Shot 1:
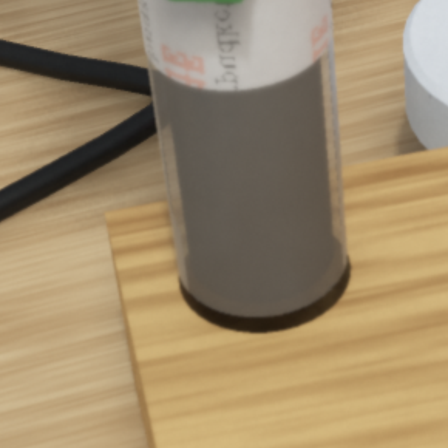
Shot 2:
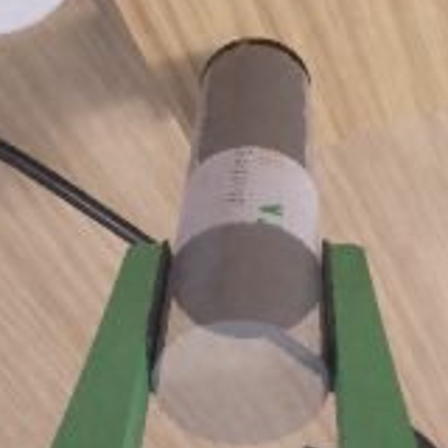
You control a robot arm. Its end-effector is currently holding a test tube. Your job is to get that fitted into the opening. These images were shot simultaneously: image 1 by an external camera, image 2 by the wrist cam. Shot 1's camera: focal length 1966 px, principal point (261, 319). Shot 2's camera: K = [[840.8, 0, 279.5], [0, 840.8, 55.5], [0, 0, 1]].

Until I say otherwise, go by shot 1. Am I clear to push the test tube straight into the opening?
Yes. It's lined up and straight, so guide it straight in.
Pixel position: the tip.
(263, 264)
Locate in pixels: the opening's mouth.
(264, 273)
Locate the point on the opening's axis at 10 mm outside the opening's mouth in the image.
(257, 209)
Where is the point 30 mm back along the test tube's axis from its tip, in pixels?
(241, 58)
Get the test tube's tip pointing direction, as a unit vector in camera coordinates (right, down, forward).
[0.08, 0.72, 0.69]
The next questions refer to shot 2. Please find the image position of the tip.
(256, 91)
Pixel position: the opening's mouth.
(255, 87)
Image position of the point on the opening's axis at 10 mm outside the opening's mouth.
(254, 115)
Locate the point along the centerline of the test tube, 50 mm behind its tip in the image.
(246, 281)
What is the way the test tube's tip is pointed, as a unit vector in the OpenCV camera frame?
[0.00, -0.46, 0.89]
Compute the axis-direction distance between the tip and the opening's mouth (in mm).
1.5 mm
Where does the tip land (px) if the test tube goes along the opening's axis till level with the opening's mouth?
(256, 87)
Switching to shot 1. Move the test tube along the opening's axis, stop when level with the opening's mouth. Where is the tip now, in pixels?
(264, 273)
